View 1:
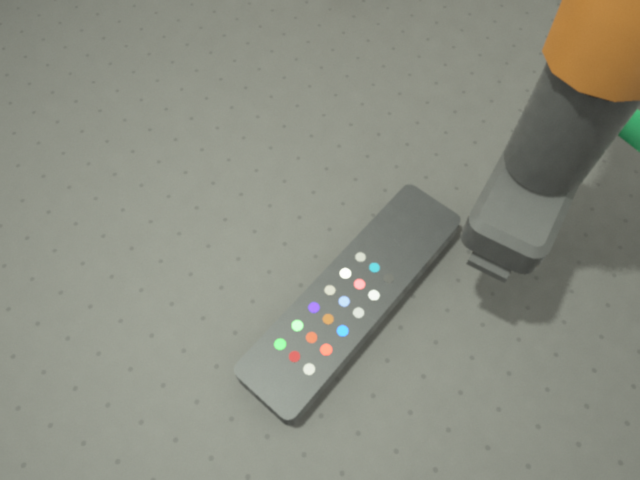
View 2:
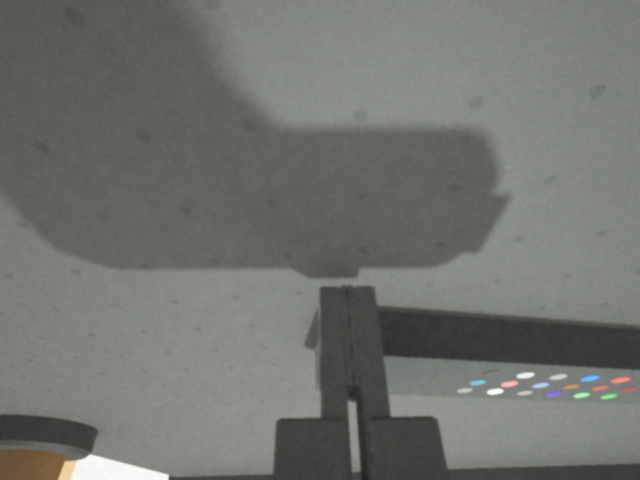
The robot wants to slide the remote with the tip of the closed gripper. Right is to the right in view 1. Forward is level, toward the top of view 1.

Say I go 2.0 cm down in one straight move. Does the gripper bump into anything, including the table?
Yes
